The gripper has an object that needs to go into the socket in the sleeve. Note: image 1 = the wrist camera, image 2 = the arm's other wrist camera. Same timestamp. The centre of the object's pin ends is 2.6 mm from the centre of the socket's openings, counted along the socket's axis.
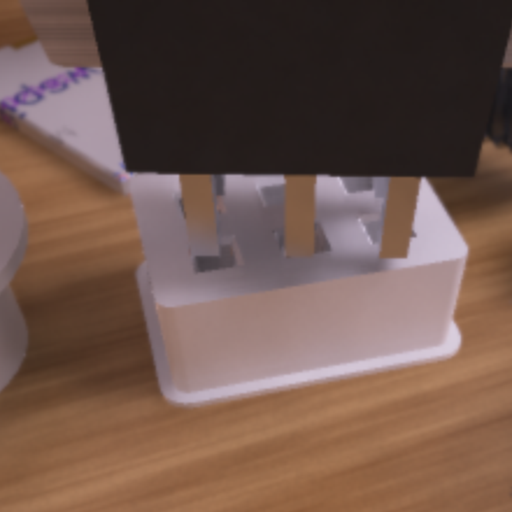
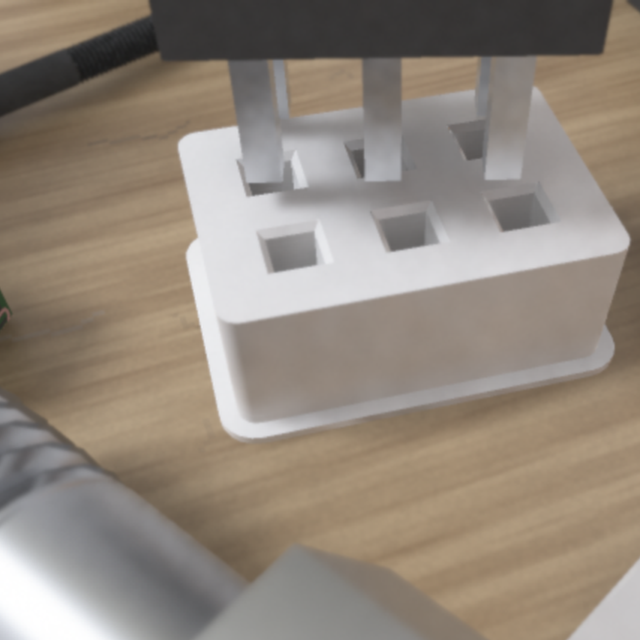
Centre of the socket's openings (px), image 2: [393, 189]
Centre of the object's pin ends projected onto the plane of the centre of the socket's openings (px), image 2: [382, 161]
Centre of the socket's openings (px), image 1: [291, 214]
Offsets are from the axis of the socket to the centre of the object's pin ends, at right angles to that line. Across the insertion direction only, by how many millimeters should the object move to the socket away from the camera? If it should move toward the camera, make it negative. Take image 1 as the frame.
+4.8 mm
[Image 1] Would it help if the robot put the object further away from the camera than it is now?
Yes
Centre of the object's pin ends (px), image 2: [382, 138]
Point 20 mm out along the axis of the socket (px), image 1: [288, 48]
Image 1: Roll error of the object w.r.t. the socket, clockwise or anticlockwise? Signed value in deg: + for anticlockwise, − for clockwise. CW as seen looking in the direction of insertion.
-15
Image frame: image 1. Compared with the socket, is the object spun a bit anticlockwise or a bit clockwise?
clockwise
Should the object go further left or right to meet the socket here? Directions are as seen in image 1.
left
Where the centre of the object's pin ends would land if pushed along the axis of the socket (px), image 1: [299, 235]
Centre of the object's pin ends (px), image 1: [299, 216]
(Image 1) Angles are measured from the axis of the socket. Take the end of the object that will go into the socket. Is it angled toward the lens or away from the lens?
Away from the lens
